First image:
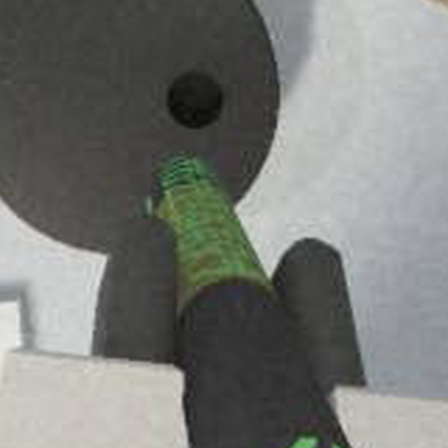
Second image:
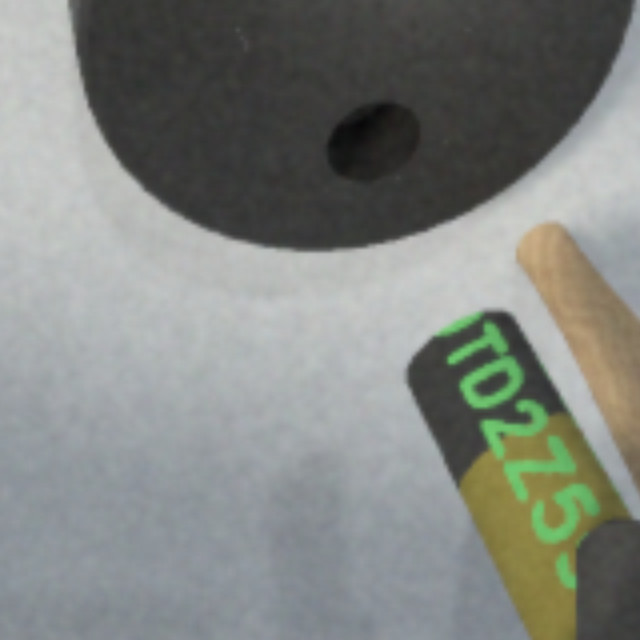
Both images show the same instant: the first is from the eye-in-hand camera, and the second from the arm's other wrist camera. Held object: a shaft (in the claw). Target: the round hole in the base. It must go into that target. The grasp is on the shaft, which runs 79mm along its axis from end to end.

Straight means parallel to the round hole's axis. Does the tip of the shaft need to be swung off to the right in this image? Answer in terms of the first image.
Yes.
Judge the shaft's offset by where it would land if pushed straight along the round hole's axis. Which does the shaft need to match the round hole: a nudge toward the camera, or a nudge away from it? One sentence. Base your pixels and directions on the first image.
It needs a nudge toward the camera.
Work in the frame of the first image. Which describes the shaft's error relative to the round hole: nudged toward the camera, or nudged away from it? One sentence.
It's nudged away from the camera.
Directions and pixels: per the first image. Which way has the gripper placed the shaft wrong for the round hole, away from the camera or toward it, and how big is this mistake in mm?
Away from the camera, 4 mm.
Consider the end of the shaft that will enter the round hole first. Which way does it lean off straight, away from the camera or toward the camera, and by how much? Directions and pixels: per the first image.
Away from the camera, 7°
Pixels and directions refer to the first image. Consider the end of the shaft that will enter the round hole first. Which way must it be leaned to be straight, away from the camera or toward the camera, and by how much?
Toward the camera, 7°
